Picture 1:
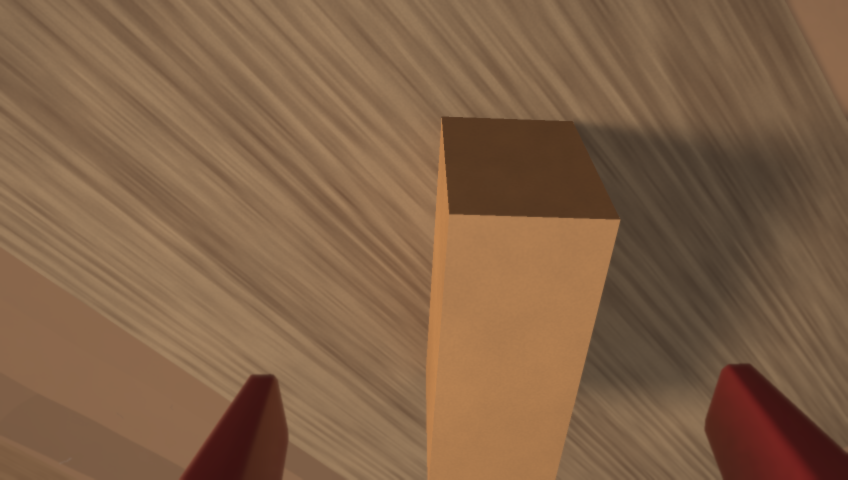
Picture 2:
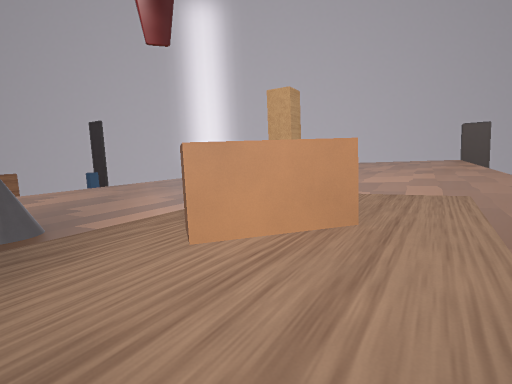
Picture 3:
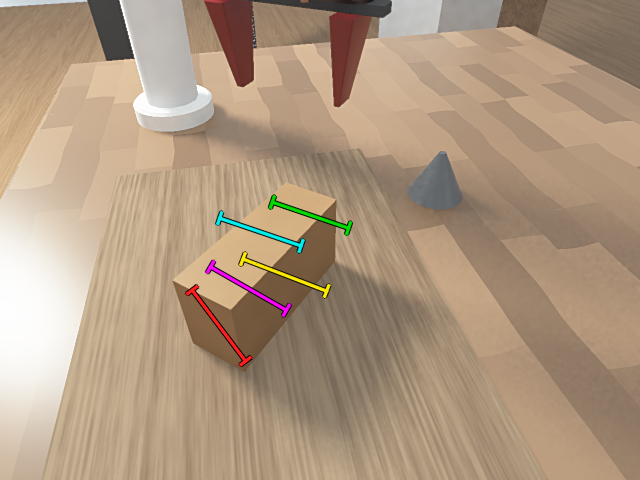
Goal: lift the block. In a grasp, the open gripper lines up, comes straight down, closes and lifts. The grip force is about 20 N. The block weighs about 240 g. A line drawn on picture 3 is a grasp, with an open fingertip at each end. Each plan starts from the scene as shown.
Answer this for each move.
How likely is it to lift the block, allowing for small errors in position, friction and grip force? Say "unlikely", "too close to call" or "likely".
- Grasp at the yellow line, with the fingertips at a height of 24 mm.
likely
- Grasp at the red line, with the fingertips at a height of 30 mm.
unlikely
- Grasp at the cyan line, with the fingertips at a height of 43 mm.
unlikely
